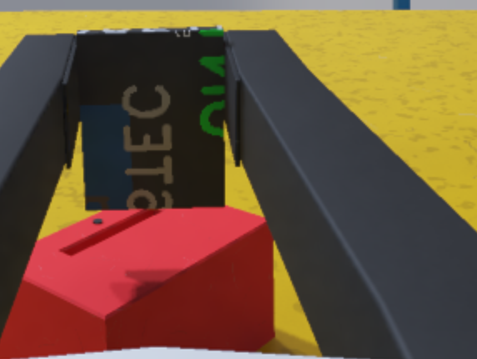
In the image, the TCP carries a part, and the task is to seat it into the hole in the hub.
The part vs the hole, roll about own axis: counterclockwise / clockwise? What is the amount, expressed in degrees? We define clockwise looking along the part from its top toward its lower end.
48° clockwise

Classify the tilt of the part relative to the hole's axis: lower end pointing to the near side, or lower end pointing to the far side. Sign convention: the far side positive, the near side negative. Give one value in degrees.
6

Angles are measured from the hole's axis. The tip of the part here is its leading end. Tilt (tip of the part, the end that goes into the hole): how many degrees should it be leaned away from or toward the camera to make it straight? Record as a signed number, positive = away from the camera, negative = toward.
-6°

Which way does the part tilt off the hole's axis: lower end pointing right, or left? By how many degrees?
0°

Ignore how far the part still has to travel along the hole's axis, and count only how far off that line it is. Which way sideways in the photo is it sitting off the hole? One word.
right

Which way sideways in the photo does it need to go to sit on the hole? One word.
left

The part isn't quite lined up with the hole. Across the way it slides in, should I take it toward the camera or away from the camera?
away

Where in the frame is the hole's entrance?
(114, 228)

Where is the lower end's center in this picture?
(155, 206)

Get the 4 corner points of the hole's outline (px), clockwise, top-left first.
(60, 250), (153, 206), (163, 209), (71, 254)

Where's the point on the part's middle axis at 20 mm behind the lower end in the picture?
(151, 98)

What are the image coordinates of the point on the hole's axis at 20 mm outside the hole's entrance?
(110, 126)

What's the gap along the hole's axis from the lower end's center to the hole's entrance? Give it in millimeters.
10 mm

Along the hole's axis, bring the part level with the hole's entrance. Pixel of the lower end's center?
(157, 259)

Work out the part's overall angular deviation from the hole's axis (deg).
6
